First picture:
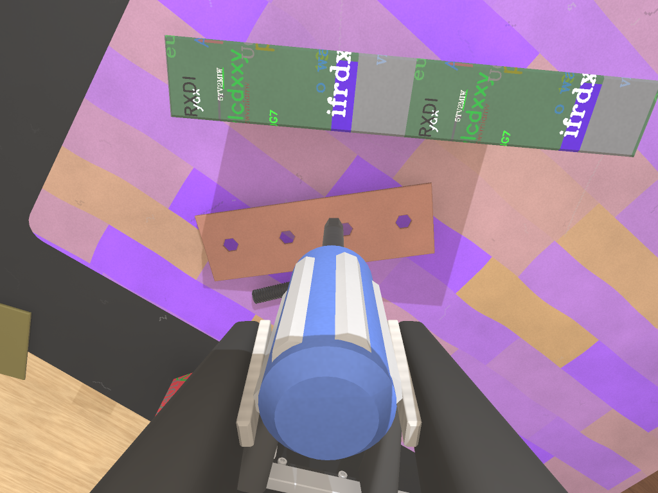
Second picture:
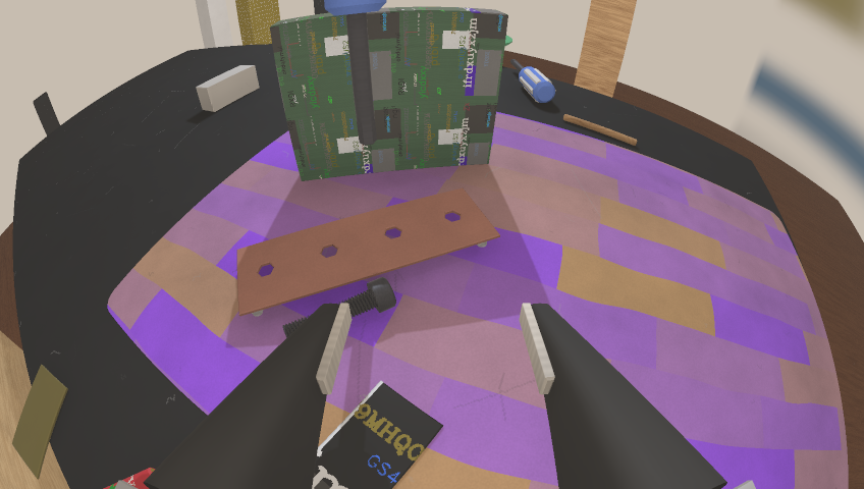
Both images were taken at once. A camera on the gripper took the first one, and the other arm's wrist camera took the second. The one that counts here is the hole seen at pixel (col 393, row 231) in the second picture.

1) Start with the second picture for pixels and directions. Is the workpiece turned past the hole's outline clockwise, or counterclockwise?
clockwise
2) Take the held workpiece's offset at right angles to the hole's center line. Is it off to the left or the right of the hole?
left
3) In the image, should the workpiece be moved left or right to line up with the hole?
Right
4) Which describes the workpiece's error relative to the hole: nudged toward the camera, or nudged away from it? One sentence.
It's nudged away from the camera.
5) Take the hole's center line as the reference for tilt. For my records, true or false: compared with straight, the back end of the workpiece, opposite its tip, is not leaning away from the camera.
False
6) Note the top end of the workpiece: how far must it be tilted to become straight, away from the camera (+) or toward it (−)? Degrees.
-6°
